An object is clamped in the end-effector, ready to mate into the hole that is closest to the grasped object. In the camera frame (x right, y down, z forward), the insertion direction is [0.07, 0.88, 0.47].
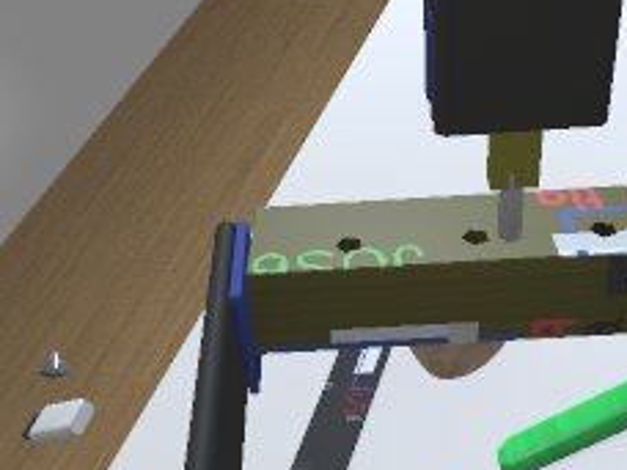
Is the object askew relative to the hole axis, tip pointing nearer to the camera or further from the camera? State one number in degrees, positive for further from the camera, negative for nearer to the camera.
6
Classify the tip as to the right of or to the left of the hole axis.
Right
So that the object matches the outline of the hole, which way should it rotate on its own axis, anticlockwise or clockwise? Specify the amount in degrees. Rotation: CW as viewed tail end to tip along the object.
Unclear from this view: somewhere between 18° clockwise and 30° anticlockwise. I'd look again from closer, or from another side.
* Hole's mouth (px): (475, 237)
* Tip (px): (509, 235)
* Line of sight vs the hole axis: 56°
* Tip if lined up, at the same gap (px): (475, 235)
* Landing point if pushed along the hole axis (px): (509, 237)
